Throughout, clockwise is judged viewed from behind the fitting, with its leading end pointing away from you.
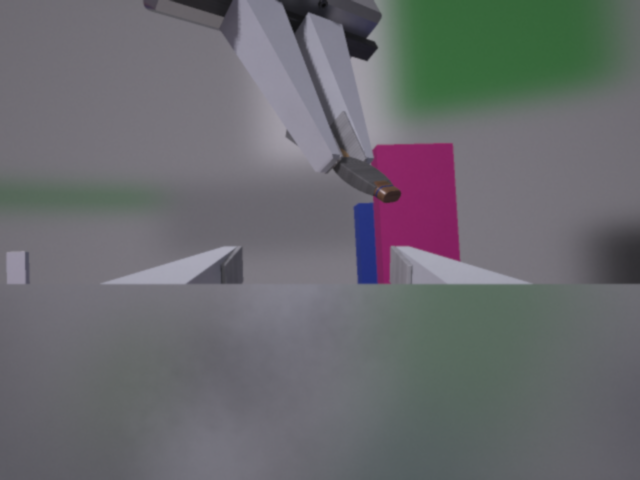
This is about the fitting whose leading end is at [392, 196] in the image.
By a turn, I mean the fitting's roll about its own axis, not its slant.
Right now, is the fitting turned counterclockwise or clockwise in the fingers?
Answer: Clockwise
